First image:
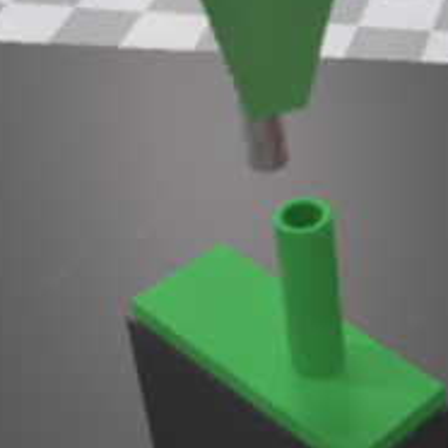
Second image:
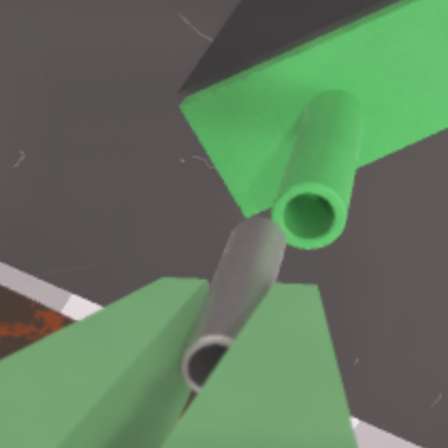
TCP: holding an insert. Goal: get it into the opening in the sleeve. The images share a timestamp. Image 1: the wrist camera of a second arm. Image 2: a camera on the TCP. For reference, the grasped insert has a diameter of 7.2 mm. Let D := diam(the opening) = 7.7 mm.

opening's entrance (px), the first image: (302, 214)
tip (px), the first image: (268, 160)
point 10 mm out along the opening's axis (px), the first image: (297, 171)
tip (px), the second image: (257, 242)
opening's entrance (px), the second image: (308, 217)
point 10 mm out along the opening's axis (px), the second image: (298, 253)
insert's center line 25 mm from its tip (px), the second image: (218, 358)
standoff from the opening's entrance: 16.9 mm
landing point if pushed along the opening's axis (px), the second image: (278, 181)
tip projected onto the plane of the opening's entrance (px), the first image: (277, 235)
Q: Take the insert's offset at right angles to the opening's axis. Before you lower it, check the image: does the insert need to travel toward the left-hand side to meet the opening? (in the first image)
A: No
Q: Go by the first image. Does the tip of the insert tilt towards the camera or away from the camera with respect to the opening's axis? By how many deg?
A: 0 deg
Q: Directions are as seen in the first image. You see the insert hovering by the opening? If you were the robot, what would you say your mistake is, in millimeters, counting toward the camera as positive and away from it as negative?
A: +5.3 mm
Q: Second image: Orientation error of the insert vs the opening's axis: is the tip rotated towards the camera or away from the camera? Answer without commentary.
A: away
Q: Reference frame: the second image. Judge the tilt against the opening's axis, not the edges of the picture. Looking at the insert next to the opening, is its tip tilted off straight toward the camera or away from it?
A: Its tip is tilted off away from the camera.
